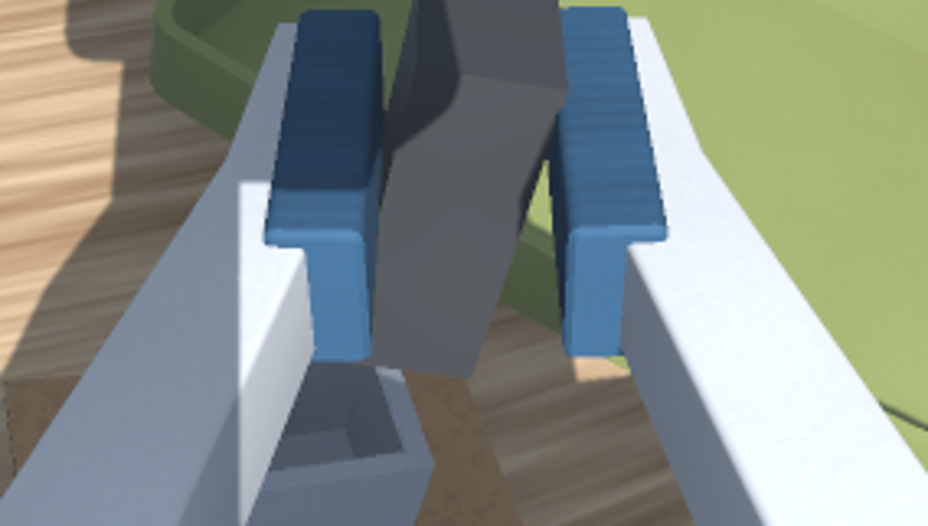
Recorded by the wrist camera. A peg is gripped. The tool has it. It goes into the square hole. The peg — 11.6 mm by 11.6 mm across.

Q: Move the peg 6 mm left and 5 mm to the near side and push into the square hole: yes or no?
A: No. Swing the peg's tail end 4° to the near side, pivoting on its lower end. Turn it 18° counterclockwise, as seen from its tail end. Then make that move, and slide it straight in.
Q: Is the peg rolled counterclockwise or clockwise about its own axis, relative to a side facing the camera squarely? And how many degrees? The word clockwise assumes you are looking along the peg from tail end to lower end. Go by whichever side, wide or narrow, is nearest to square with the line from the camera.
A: Counterclockwise, 11°
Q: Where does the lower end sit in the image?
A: (408, 323)
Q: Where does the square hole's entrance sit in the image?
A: (317, 401)
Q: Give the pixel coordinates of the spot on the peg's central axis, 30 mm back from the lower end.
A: (477, 80)
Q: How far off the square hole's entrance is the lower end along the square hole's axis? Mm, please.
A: 9 mm
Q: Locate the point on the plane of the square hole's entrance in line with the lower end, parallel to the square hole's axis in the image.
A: (393, 377)
